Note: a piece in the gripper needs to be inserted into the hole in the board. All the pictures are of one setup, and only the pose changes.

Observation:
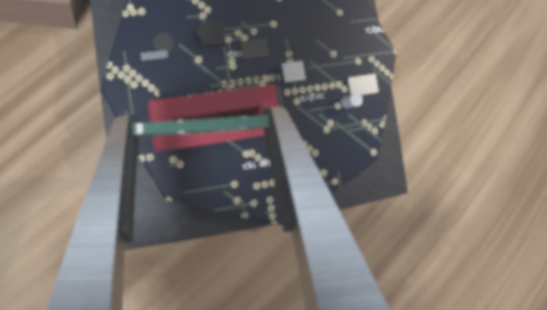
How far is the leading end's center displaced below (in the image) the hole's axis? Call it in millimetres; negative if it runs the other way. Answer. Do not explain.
4
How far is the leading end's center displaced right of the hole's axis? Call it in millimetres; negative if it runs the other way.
-7
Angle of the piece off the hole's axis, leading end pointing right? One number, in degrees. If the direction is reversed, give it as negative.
7.9
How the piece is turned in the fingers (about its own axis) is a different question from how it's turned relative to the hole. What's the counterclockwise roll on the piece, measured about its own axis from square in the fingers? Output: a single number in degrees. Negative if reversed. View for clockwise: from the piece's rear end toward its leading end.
0.0
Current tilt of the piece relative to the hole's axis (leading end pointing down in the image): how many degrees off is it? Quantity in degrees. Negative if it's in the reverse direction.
-1.3
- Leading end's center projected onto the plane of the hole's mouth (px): [192, 131]

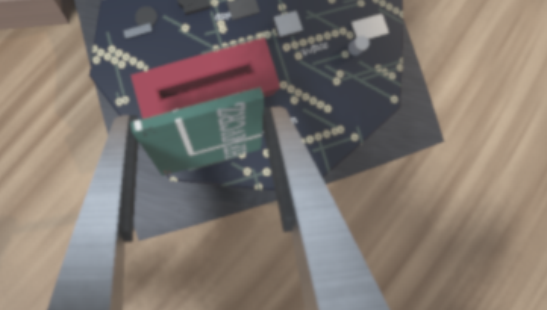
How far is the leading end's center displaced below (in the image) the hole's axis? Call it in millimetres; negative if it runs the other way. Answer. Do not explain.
20
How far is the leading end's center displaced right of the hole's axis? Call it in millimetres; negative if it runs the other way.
1
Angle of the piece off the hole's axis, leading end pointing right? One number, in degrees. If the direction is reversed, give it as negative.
4.5
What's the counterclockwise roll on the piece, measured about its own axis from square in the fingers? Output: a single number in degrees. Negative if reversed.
11.1
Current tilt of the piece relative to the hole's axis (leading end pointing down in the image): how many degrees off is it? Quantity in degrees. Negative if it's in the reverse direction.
15.2
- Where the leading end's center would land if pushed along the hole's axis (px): [210, 159]

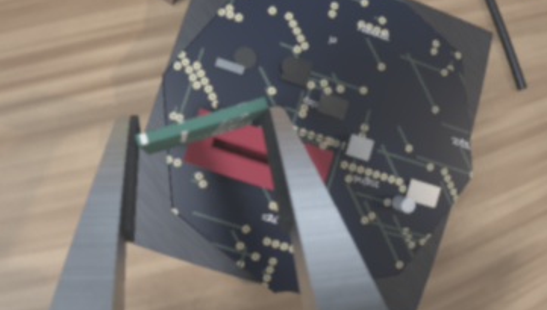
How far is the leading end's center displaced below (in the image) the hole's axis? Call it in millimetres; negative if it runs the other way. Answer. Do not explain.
-5
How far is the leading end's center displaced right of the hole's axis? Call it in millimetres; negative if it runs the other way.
-16
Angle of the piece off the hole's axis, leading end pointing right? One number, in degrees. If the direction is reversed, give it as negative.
-2.7
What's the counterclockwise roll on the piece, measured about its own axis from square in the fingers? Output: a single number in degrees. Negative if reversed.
13.6
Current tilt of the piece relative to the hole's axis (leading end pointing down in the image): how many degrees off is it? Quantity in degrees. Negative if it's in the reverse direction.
4.5
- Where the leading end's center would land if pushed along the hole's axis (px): [196, 136]

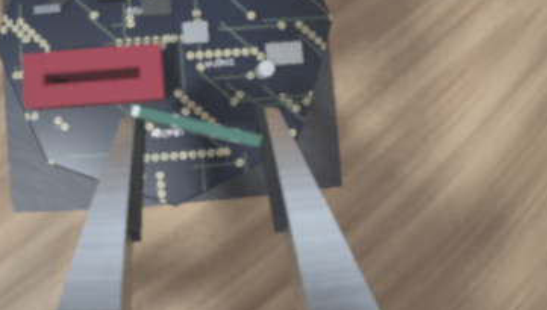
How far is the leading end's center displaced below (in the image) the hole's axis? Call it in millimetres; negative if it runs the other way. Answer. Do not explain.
13
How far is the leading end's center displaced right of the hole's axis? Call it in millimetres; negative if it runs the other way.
26
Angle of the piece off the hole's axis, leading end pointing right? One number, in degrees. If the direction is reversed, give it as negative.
1.8
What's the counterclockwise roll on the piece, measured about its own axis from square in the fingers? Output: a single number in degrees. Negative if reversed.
-17.0
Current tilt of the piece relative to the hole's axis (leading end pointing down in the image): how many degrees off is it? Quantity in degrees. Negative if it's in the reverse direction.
1.2
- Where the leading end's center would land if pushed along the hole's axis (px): [196, 129]

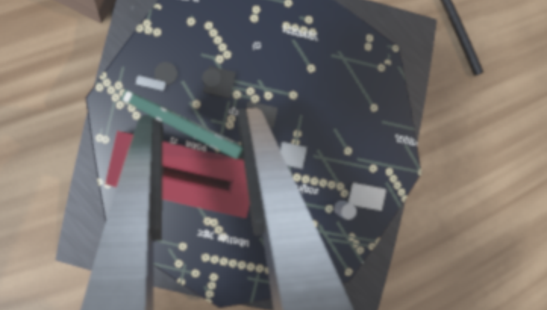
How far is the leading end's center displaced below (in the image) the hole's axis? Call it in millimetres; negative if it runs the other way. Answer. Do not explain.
-10
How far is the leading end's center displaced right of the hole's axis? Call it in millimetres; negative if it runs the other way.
7
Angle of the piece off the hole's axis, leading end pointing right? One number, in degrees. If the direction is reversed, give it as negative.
11.3
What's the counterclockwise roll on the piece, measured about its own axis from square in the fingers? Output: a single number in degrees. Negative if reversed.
-30.4
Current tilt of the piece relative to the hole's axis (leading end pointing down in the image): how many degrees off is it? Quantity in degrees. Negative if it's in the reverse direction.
3.2
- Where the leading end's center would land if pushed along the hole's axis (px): [210, 135]

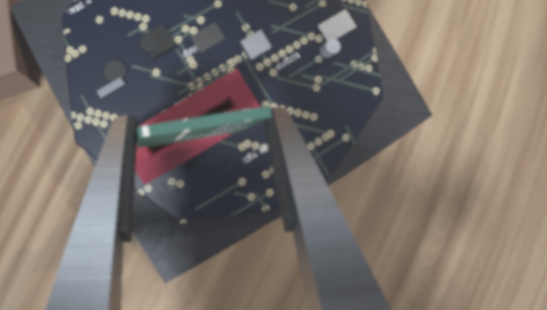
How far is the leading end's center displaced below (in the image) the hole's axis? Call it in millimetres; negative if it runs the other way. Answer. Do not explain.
2
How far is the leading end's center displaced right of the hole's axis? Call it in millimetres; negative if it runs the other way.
-1
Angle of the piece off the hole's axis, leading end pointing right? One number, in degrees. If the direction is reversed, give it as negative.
-7.6
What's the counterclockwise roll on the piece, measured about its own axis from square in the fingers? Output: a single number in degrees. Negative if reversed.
6.5
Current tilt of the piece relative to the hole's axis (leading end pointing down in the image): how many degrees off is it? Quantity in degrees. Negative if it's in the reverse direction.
4.2
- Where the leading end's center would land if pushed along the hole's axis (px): [188, 136]

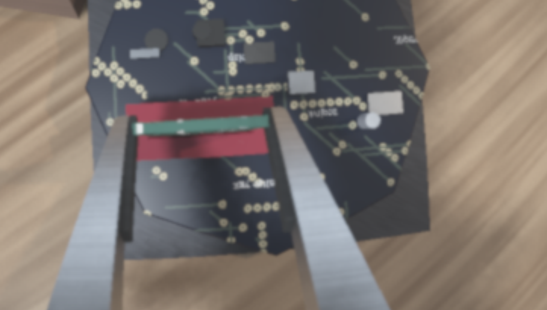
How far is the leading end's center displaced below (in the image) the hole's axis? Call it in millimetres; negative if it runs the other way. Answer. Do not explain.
0
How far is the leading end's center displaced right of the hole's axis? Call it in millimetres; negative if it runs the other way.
0
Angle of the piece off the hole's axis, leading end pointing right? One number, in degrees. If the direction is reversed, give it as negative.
0.0
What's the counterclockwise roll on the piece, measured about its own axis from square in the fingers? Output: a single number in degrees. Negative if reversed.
0.0
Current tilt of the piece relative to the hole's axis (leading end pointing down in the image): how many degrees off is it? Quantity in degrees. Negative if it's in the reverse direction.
0.0
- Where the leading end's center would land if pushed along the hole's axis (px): [200, 128]
